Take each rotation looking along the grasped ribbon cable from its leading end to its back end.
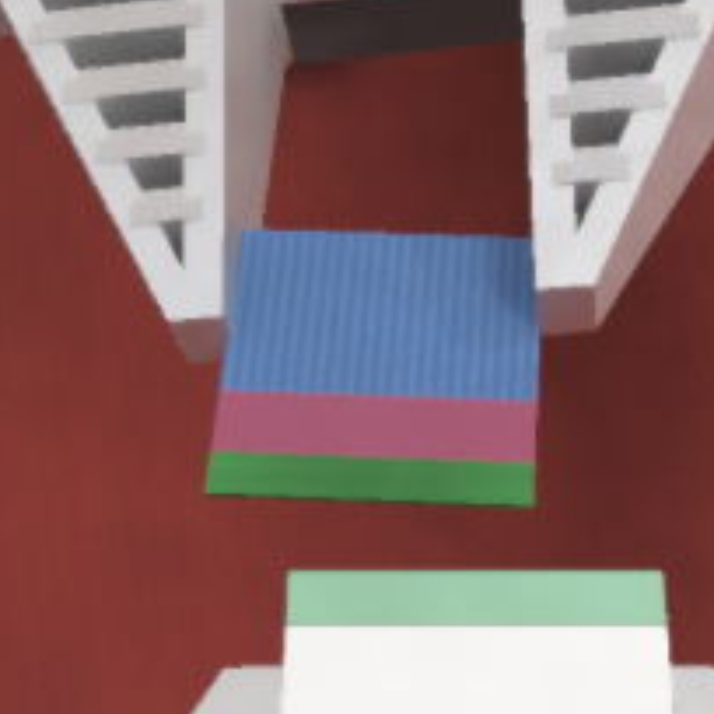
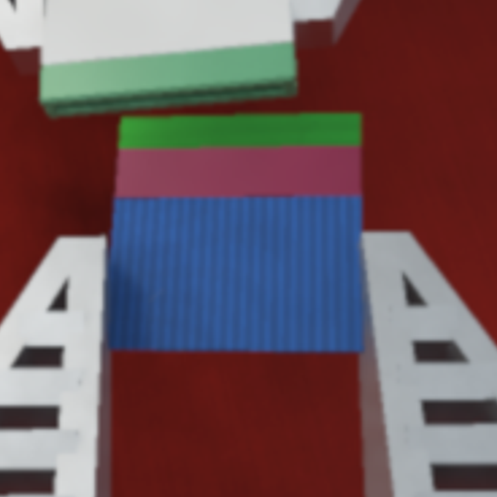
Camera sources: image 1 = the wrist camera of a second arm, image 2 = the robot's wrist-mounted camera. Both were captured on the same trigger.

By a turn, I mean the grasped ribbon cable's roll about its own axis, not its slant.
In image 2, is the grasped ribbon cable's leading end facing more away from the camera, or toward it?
Away
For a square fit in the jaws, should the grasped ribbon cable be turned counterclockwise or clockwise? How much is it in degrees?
6 degrees counterclockwise
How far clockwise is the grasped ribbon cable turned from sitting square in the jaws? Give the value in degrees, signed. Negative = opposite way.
6
